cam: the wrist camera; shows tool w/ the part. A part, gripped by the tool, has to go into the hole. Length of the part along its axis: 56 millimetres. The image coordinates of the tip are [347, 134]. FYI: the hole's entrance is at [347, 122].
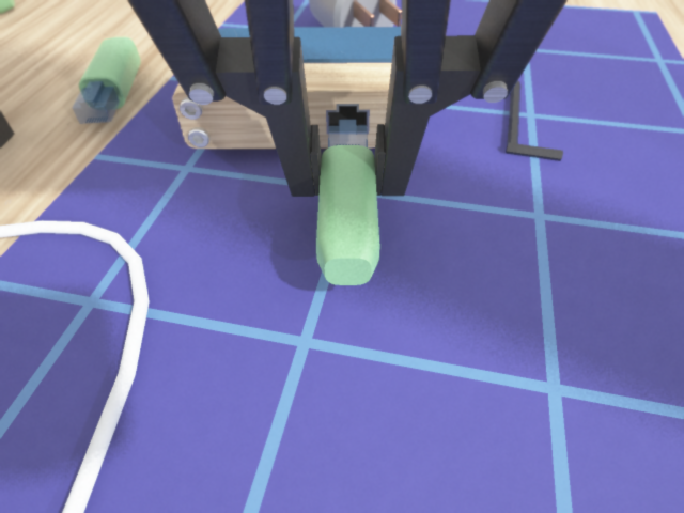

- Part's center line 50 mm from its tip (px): [347, 253]
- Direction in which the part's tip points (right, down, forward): [0.01, -0.75, 0.67]
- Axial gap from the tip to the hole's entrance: 7 mm
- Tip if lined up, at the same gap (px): [347, 133]
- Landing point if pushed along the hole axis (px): [347, 122]
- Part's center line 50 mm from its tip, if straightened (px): [348, 252]
